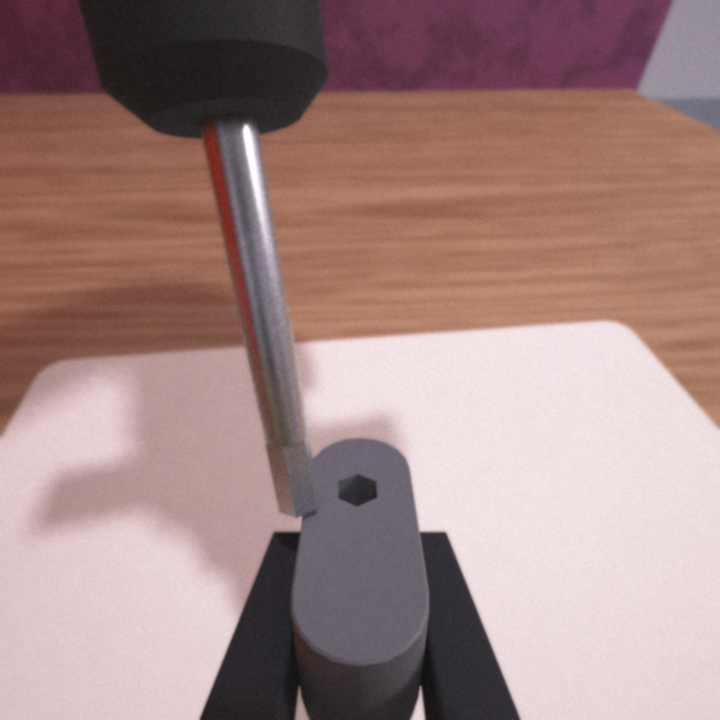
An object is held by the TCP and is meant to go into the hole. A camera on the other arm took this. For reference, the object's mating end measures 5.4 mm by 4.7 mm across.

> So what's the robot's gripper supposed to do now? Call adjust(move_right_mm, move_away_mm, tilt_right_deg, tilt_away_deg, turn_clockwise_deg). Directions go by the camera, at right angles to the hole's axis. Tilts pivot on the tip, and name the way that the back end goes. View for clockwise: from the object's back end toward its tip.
adjust(7.5, 2.8, 6, -10, -1)
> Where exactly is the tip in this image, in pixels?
(300, 506)
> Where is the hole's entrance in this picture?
(357, 489)
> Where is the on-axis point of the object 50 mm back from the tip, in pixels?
(214, 47)
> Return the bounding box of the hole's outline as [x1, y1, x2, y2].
[337, 474, 377, 505]
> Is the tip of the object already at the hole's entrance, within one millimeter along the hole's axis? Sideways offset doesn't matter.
yes
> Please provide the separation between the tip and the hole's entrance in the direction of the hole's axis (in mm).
0.5 mm
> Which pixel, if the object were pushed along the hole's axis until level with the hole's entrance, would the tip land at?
(300, 509)
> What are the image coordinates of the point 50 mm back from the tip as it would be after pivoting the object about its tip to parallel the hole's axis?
(256, 7)
